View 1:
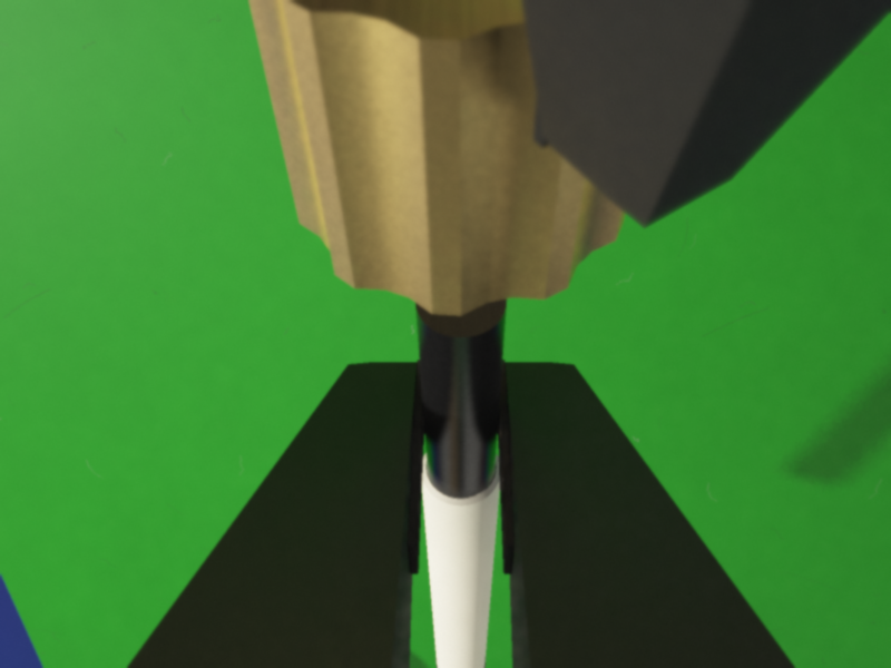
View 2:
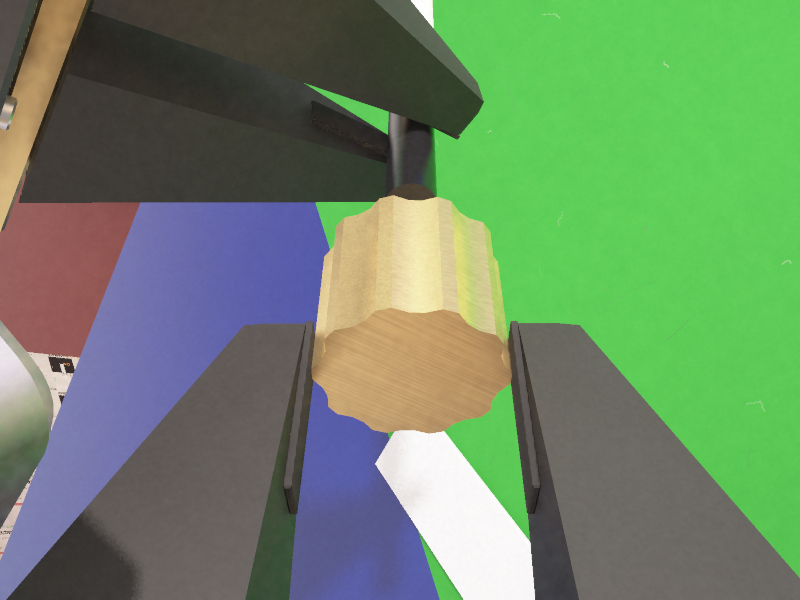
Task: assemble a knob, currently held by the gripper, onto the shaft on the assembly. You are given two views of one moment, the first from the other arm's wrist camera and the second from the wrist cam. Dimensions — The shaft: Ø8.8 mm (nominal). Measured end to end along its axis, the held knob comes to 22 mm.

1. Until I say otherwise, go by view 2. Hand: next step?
It's lined up and straight, so guide it straight on.
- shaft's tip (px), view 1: [461, 300]
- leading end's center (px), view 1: [461, 186]
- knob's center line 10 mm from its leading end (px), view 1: [460, 81]
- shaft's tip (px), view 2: [411, 205]
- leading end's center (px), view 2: [411, 264]
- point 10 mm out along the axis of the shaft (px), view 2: [411, 244]
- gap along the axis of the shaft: 15 mm
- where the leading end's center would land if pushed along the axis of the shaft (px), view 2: [411, 205]
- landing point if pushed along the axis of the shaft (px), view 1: [461, 300]
